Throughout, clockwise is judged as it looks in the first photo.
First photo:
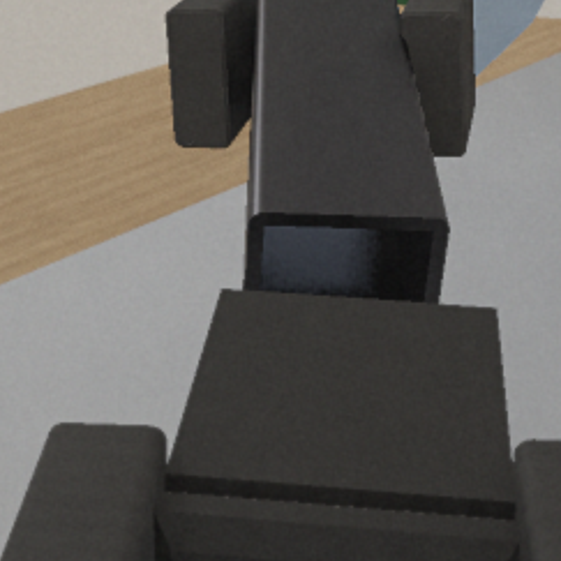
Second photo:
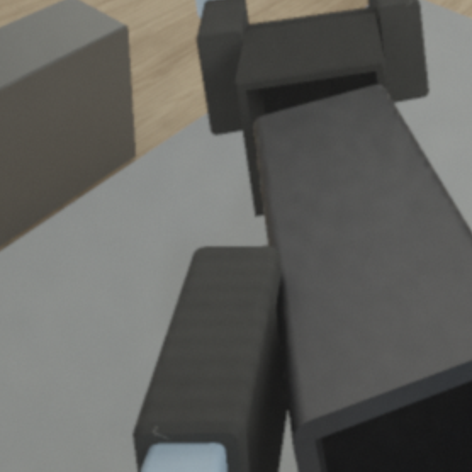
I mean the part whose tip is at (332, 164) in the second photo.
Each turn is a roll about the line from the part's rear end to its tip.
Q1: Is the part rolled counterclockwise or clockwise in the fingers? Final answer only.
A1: Clockwise

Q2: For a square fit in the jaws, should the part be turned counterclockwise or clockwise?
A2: Counterclockwise
